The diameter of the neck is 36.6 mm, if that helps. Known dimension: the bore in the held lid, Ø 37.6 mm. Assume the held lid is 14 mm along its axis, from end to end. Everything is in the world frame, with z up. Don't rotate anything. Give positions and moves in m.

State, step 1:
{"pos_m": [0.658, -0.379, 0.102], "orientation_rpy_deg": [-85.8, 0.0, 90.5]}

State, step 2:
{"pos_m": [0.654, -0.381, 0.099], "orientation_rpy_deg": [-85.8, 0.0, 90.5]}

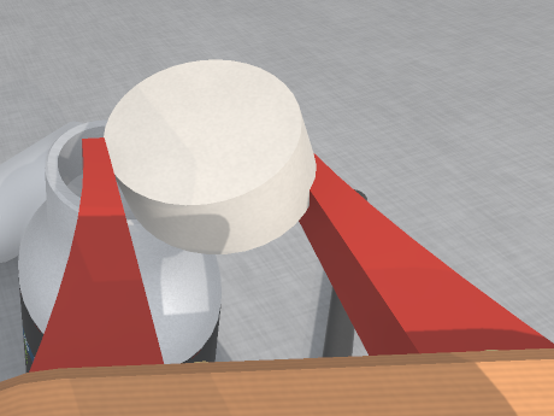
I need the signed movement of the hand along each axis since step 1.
[-0.004, -0.002, -0.003]

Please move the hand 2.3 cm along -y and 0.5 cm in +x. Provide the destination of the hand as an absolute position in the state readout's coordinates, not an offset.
[0.659, -0.404, 0.099]
